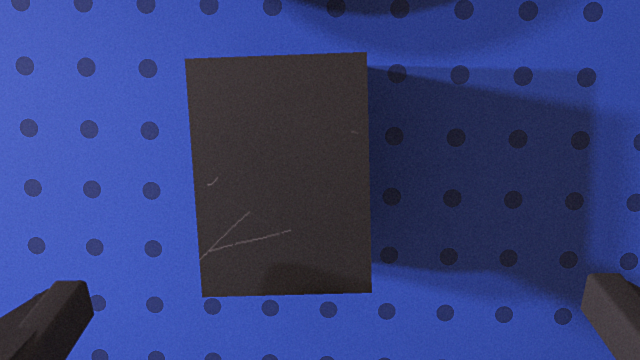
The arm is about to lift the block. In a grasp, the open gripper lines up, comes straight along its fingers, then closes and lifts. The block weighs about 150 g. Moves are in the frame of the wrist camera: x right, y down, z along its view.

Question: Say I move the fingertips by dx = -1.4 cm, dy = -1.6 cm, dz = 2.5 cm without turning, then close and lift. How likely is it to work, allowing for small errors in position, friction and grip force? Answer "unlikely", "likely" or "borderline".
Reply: borderline

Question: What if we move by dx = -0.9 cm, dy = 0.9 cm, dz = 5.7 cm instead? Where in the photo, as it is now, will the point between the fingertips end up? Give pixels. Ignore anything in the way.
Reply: [303, 284]
